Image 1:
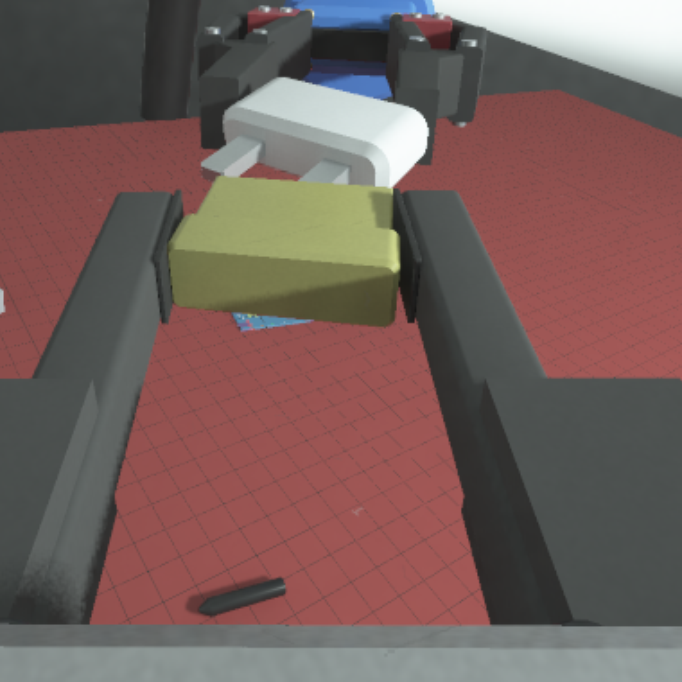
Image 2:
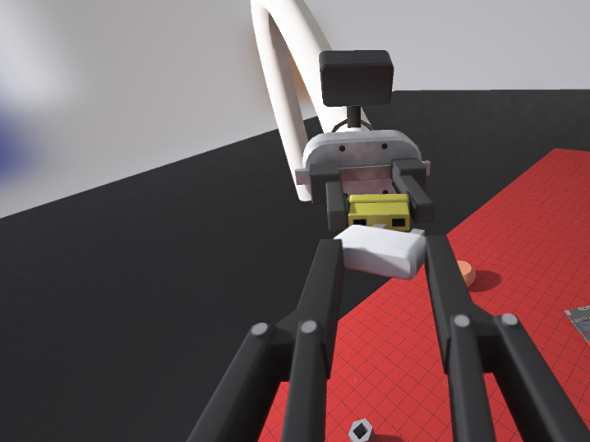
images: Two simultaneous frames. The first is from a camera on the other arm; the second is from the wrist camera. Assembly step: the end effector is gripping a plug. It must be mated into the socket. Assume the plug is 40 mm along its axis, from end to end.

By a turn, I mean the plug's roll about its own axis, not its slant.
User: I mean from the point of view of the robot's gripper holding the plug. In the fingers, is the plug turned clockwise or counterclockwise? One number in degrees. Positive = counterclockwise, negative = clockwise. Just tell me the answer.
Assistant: -1
